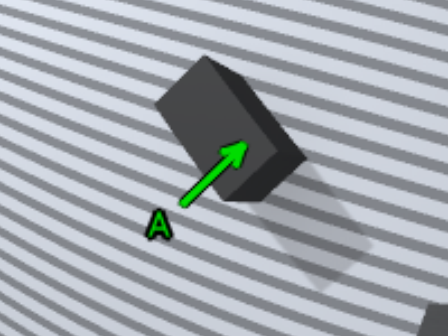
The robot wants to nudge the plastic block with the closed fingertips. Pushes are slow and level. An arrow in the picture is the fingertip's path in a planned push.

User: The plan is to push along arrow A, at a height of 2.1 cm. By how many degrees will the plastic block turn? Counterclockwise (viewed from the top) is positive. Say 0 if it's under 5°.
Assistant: 43
